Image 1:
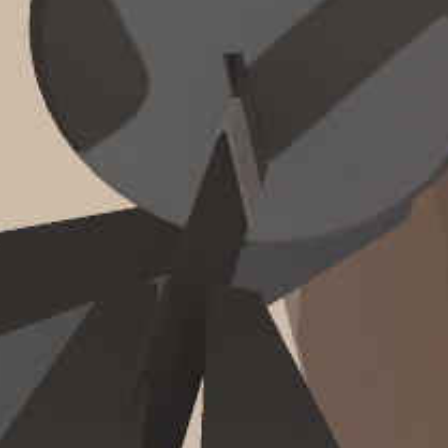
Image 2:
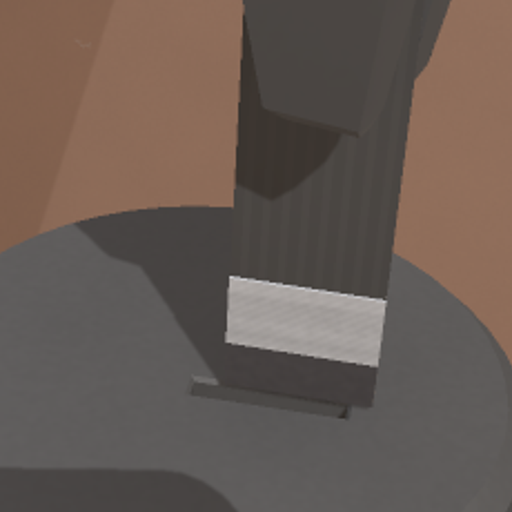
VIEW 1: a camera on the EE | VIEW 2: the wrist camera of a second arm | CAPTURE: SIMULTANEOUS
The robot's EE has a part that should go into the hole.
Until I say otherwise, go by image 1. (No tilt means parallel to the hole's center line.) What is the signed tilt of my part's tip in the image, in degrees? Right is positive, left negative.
6°
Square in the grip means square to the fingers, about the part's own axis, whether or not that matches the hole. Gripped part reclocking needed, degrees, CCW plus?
-15°
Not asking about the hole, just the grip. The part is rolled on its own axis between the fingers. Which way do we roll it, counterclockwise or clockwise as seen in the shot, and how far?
Clockwise, 15°
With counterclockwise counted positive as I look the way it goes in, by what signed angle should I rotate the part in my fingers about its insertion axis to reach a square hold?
-15°
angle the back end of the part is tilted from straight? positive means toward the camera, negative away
-2°
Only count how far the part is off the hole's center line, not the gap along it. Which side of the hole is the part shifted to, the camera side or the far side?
The far side, 1.8 mm.
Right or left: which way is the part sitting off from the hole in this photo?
right
